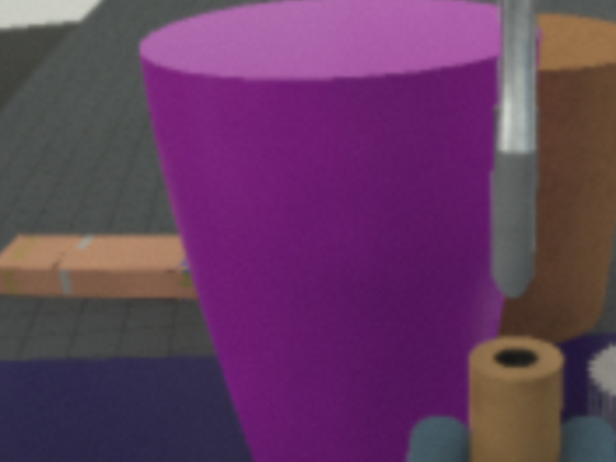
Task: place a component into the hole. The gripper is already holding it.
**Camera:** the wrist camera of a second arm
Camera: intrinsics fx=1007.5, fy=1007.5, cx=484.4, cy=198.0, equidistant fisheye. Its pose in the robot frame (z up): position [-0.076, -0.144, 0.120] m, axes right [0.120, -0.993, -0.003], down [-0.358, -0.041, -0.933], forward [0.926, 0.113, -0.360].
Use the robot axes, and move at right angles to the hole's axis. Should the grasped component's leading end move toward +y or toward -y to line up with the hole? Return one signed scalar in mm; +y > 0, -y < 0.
-0.3

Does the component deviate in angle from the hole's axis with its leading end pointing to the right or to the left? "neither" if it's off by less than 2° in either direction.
neither

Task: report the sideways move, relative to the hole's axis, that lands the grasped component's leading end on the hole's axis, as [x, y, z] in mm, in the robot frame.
[1.9, -0.3, -0.1]

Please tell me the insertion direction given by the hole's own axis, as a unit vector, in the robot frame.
[-0.05, 0.00, -1.00]

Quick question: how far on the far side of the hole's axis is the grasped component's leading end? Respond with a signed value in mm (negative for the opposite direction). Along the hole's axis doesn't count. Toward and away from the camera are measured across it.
-1.8

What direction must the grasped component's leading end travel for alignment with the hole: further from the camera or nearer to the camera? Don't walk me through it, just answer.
Further

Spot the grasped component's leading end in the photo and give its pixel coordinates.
(512, 293)

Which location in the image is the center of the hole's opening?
(516, 357)

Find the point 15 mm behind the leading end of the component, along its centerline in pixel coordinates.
(515, 137)

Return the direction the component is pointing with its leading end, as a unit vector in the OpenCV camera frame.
[-0.01, 0.96, 0.27]

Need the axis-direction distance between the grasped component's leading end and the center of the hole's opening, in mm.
7.9

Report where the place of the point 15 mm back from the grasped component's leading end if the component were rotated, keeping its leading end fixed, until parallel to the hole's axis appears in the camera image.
(513, 139)

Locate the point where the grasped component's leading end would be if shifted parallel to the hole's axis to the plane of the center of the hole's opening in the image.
(511, 366)
